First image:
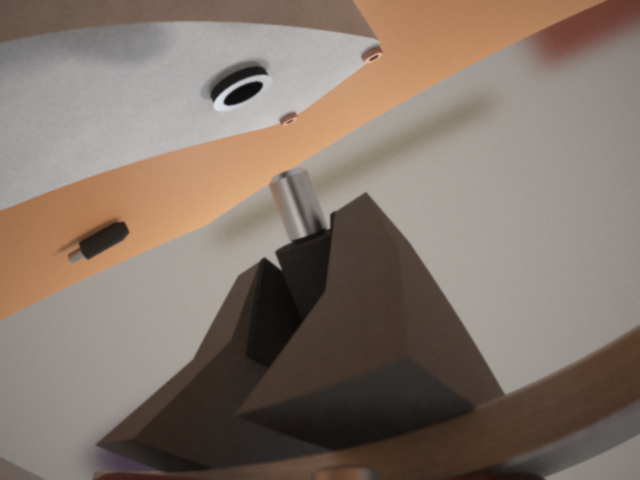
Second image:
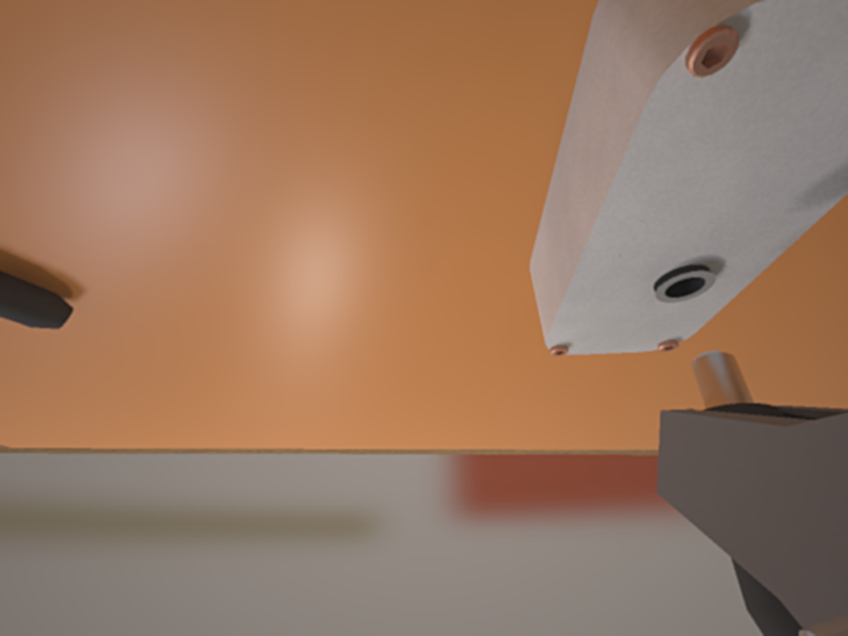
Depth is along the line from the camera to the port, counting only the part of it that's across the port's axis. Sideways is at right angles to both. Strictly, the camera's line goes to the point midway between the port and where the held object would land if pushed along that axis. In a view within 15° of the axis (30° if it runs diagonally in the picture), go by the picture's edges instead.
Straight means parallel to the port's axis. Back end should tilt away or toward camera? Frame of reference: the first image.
toward
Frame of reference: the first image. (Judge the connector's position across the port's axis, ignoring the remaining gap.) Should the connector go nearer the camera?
Yes
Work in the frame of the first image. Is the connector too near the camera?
No
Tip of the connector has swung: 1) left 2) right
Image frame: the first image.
2
